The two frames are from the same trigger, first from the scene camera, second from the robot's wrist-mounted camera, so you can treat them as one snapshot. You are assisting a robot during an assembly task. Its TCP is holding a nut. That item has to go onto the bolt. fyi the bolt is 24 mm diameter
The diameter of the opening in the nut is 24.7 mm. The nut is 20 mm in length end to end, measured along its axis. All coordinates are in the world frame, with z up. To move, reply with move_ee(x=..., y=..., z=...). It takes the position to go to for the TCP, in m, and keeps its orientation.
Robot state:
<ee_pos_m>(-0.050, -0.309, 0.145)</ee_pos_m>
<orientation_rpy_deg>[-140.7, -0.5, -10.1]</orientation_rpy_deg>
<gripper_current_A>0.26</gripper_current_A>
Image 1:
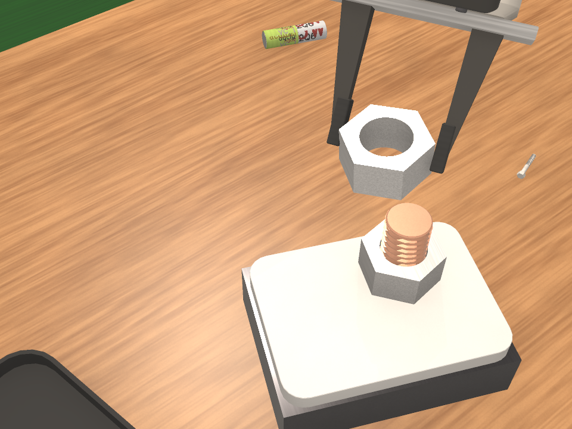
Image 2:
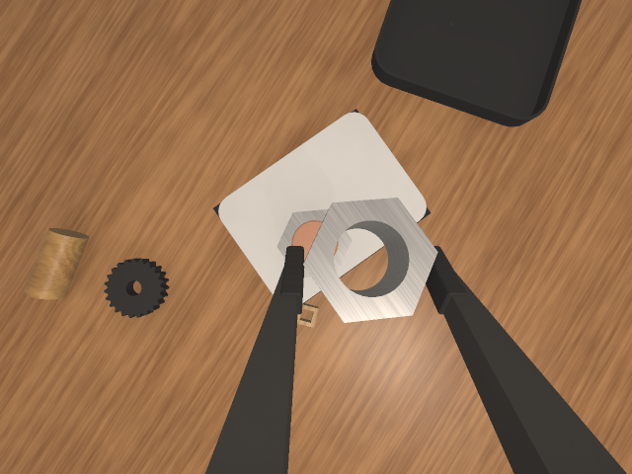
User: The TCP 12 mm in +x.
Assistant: move_ee(x=-0.038, y=-0.309, z=0.145)
